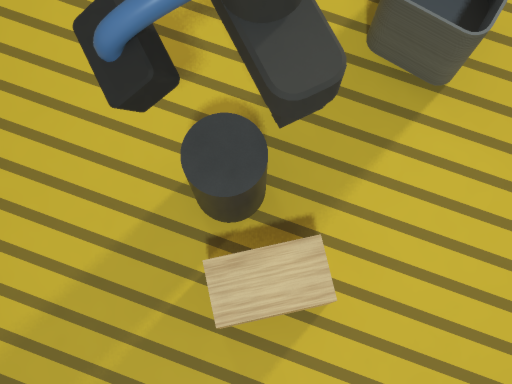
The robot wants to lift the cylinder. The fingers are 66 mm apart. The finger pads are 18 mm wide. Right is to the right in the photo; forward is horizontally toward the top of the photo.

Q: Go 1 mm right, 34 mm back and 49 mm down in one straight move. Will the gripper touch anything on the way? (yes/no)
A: no
